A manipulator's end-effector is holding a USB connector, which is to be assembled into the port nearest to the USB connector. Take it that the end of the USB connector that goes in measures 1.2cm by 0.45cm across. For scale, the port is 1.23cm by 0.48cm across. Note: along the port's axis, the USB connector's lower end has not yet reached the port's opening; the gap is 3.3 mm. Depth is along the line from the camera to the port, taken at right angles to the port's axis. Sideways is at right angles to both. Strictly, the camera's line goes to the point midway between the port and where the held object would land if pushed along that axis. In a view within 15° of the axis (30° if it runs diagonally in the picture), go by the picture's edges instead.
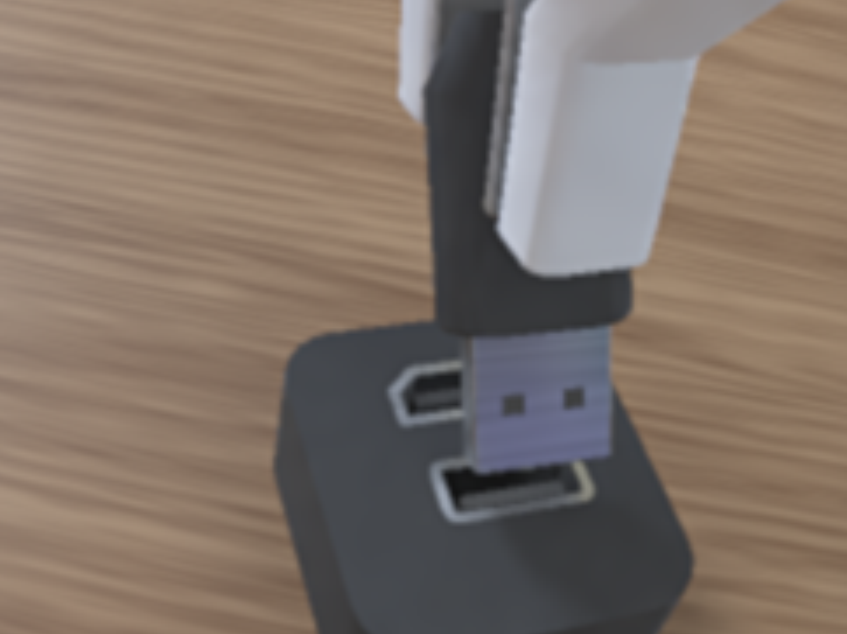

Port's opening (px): [512, 481]
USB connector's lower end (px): [537, 458]
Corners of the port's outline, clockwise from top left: [438, 470], [566, 449], [585, 492], [455, 514]
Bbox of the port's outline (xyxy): [438, 449, 585, 514]
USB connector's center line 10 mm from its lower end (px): [535, 344]
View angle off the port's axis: 39°
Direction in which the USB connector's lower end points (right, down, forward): [0.08, 0.98, 0.20]
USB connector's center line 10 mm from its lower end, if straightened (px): [565, 382]
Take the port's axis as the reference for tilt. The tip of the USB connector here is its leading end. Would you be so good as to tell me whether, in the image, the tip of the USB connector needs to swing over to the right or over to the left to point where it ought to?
It needs to swing 20° over to the left.
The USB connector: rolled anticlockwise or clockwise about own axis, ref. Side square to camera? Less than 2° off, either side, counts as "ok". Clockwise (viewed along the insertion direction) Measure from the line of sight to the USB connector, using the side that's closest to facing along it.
Anticlockwise
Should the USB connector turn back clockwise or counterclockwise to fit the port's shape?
counterclockwise
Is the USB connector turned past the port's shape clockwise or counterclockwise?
clockwise
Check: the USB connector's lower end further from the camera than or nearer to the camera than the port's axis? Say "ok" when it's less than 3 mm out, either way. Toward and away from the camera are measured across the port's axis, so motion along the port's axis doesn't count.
ok
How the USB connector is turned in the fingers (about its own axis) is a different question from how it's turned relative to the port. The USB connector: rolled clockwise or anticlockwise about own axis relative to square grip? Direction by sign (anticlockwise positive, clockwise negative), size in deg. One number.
-8
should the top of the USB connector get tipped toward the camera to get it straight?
yes
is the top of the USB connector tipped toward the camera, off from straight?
no
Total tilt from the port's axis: 35°
